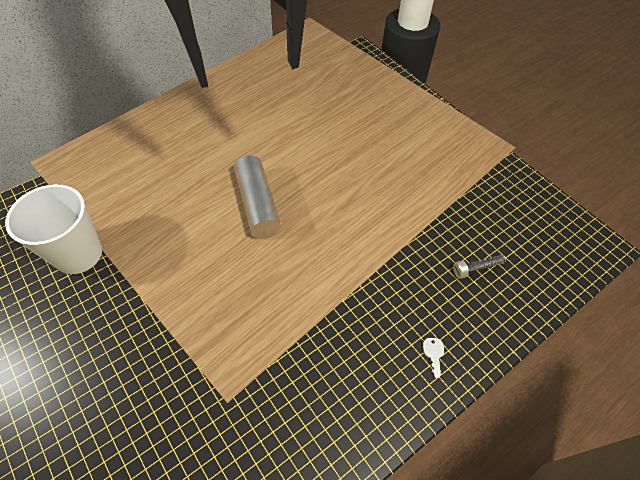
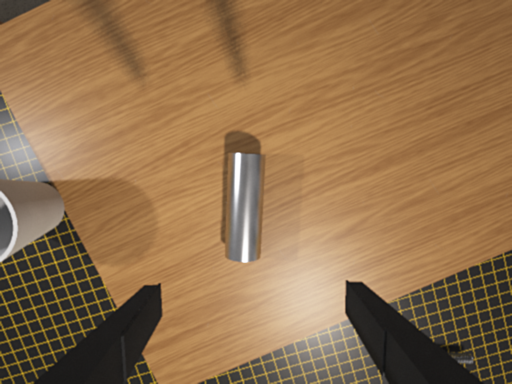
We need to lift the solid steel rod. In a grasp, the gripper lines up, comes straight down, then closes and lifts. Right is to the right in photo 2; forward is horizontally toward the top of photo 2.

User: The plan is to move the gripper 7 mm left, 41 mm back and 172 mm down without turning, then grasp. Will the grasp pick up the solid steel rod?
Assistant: No.
